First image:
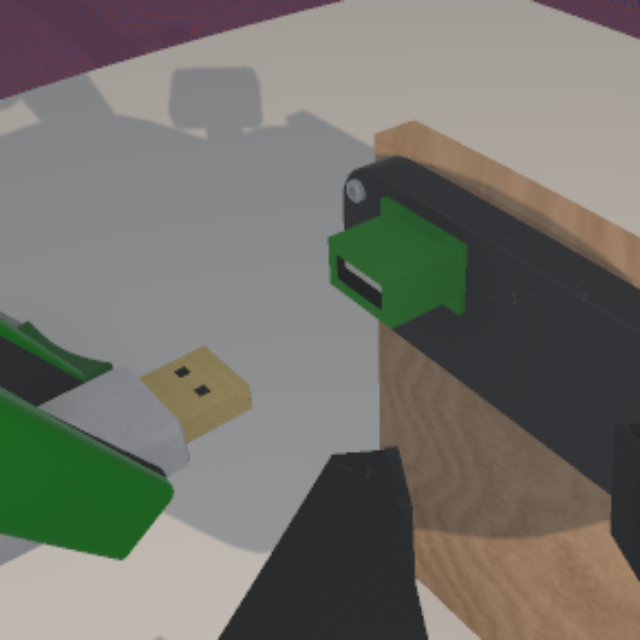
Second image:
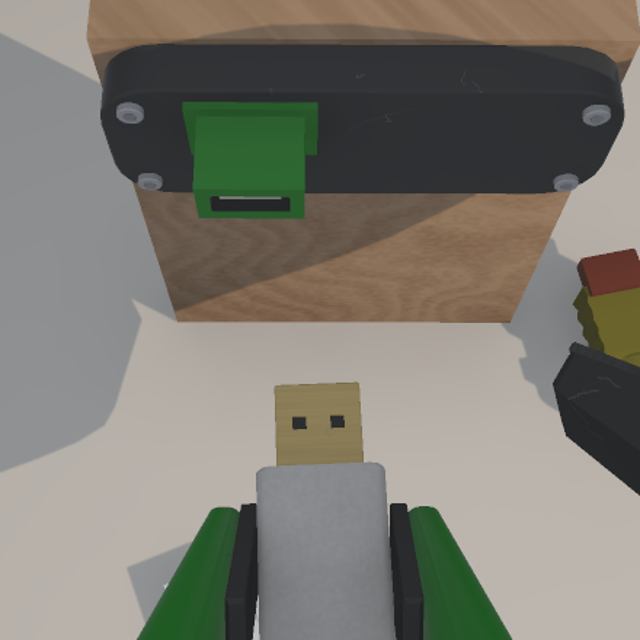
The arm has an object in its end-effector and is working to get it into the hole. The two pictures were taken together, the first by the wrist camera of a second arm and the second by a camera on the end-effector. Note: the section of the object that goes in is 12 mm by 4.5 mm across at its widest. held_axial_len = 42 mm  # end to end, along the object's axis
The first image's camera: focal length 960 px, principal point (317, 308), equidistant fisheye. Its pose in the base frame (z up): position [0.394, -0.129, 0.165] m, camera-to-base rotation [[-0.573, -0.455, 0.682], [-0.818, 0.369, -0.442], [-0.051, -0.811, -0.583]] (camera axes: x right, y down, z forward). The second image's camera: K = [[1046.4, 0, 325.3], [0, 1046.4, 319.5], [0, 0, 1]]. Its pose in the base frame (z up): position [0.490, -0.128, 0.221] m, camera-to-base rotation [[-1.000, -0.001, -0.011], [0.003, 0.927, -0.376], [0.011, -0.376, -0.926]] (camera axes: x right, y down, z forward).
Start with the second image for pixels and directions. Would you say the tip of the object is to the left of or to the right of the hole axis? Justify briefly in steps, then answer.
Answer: Tip at (316, 387), hole at (250, 204)
Gap along the axis ≈ 31.1 mm
Pushed straight in, it lands at (316, 196)
Its miss has a component of 66.4 px right
Scale that way ≈ 6.45 px/mm
Offset = 66.4 / 6.45 = 10.3 mm
So: right
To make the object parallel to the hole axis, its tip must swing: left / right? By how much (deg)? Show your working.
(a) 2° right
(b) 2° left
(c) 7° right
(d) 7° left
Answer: Tip at (316, 387)
30 mm back along its center line: (326, 604)
If it were straight, that would be at (316, 603)
The difference has a component of 9.5 px right
At about 7.55 px/mm, that's 9.5 / 7.55 = 1.3 mm
Its back end leans asin(1.3 / 30) = 2° that way, so its tip points left
So: a
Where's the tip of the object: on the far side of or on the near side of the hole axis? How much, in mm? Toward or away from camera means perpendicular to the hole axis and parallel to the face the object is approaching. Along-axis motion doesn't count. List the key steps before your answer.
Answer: The second image: tip at (316, 387), hole at (250, 204)
The first image: tip at (228, 375), hole at (358, 282)
Let g be the gap along the axis, d the offset away from the second image's camera, and s the offset to the right in the second image
s ≈ 10.3 mm
In the second image it looks 25.7 mm out along the axis: 0.88 g + 0.47 d - 0.02 s = 25.7
In the first image it looks 4.6 mm across the axis (down is positive): 0.74 d + 0.67 s = 4.6
Solving: g = 31.1 mm, d = -3.1 mm
So: near side, 3.1 mm
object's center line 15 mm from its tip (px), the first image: (137, 422)
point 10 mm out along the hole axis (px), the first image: (309, 304)
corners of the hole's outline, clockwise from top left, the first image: (336, 254), (381, 286), (382, 311), (337, 278)
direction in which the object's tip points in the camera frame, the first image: [0.79, -0.40, 0.46]
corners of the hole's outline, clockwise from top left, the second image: (209, 196), (289, 196), (290, 212), (211, 211)
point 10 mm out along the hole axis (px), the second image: (248, 262)
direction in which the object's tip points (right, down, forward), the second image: [-0.04, -0.93, 0.36]
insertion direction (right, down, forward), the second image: [0.00, -0.93, 0.38]
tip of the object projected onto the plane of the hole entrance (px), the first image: (398, 296)
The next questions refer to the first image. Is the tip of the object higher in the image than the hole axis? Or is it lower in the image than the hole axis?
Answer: lower
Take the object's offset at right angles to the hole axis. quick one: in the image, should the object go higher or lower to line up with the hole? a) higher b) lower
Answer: a
